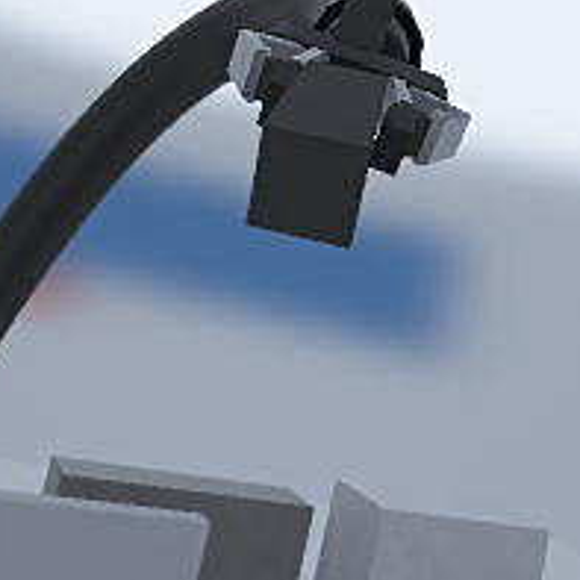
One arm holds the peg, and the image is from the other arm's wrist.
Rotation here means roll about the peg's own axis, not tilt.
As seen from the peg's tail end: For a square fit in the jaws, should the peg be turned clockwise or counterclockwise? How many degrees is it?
8.5° counterclockwise
